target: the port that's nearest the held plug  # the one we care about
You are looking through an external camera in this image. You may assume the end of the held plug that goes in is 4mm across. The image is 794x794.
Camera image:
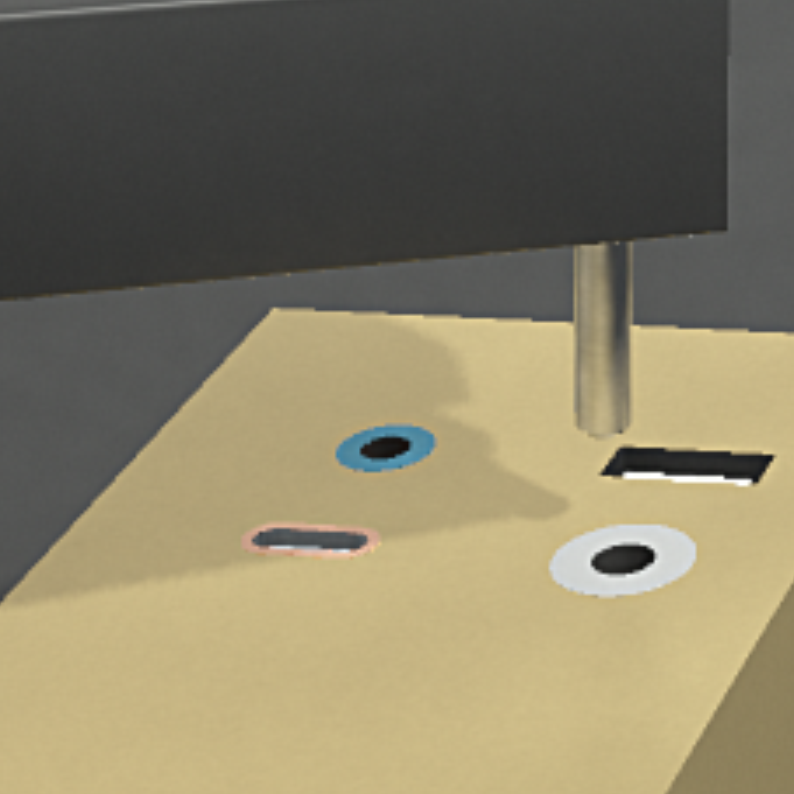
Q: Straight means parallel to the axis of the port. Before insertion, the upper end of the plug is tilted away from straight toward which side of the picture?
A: Right

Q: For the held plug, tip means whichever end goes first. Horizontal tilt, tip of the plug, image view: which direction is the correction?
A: Right

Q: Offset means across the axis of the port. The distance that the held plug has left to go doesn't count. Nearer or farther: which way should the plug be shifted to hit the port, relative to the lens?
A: Nearer
